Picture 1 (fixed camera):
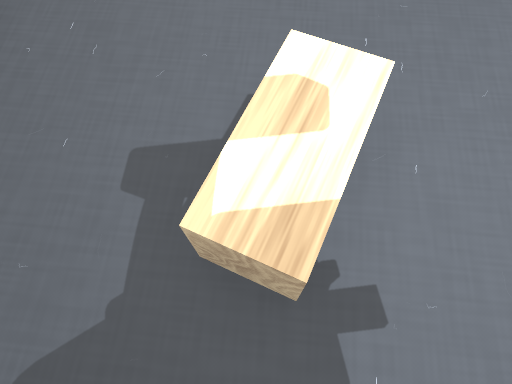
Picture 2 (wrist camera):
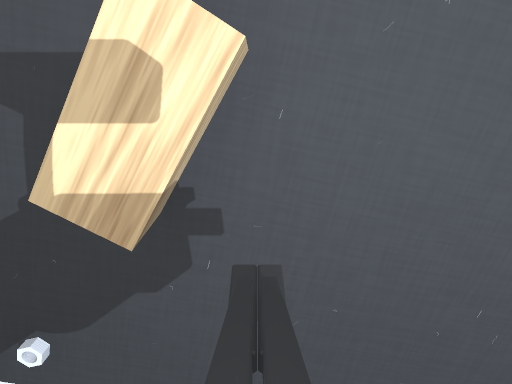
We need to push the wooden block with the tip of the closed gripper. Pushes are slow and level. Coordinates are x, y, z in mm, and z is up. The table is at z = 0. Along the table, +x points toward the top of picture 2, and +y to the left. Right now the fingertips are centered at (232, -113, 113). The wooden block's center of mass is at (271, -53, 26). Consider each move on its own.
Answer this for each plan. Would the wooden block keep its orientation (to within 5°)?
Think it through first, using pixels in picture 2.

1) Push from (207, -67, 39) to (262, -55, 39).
Center of mass: (146, 119)
Path: (175, 234) to (143, 140)
The line of the push goes through the center of mass.
The fingertip meets that side 47° from head-on, so it slides along it, and the force ends up left of the center of mass.
That turns it clockwise.
Answer: No

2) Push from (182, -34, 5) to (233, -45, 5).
Center of mass: (146, 119)
Path: (144, 244) to (151, 176)
The line of the push goes through the center of mass.
That leaves almost no lever to turn it.
Answer: Yes

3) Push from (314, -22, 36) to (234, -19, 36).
Center of mass: (146, 119)
Path: (61, 27) to (86, 189)
Looking along the push, its line passes 33 mm right of the center of mass.
Pushing on the right turns it counterclockwise.
Answer: No

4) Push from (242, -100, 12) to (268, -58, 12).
Center of mass: (146, 119)
Path: (235, 164) to (163, 122)
The line of the push goes through the center of mass.
That leaves almost no lever to turn it.
Answer: Yes

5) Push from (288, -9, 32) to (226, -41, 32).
Center of mass: (146, 119)
Path: (51, 86) to (131, 199)
Looking along the push, its line passes 31 mm right of the center of mass.
Pushing on the right turns it counterclockwise.
Answer: No

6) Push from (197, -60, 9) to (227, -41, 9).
Center of mass: (146, 119)
Path: (177, 227) to (144, 186)
Looking along the push, its line passes 34 mm left of the center of mass.
Pushing on the left turns it clockwise.
Answer: No
